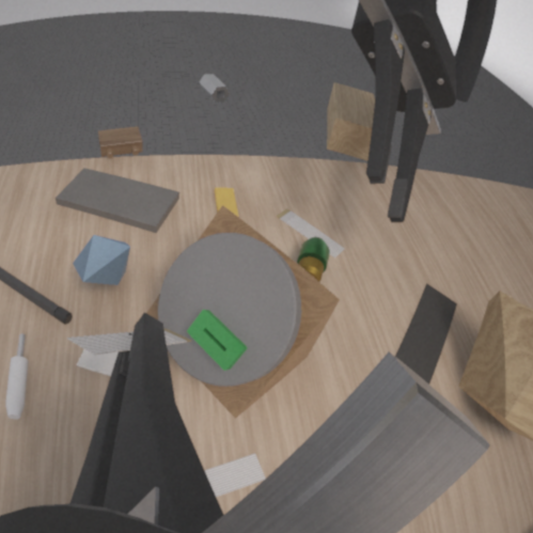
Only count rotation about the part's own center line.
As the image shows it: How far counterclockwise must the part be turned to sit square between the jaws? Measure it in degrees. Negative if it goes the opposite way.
-21.4
